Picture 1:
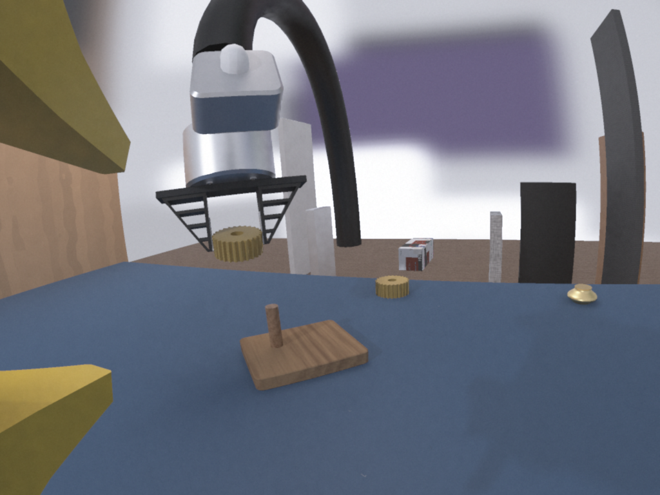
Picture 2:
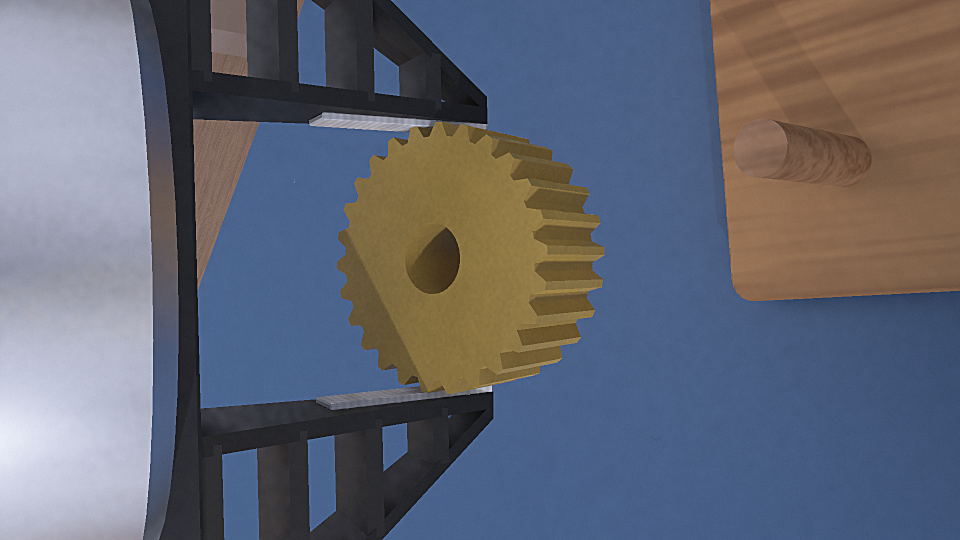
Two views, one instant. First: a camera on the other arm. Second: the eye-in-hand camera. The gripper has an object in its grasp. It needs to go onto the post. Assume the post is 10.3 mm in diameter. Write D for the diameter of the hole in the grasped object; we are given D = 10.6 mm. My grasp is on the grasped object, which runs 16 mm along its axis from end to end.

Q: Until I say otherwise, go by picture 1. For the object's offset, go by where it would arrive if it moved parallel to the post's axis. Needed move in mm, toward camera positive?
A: 23.1 mm

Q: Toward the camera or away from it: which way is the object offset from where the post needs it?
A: Away

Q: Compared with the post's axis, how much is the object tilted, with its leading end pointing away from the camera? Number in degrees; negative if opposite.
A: 12

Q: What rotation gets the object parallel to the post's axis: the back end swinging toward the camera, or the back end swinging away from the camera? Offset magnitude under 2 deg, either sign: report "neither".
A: away

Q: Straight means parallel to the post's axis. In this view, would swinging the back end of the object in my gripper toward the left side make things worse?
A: No

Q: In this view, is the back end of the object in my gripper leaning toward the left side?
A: No

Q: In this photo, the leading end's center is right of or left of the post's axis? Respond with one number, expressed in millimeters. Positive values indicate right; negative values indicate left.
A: -20.4

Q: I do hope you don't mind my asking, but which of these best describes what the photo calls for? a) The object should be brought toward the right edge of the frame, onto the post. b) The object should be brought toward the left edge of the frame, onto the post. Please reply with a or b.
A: a
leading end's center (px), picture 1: (238, 252)
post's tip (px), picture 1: (271, 306)
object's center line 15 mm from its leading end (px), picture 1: (237, 234)
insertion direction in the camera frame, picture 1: [0.07, 0.98, 0.19]
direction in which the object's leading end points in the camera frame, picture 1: [0.00, 0.93, 0.37]
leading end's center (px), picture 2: (495, 258)
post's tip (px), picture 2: (759, 148)
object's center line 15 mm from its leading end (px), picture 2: (437, 258)
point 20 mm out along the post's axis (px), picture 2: (695, 138)
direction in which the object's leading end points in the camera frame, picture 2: [0.59, -0.01, 0.81]
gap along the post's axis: 40.9 mm
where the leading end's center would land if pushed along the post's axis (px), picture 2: (646, 256)
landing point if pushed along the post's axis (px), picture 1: (245, 300)
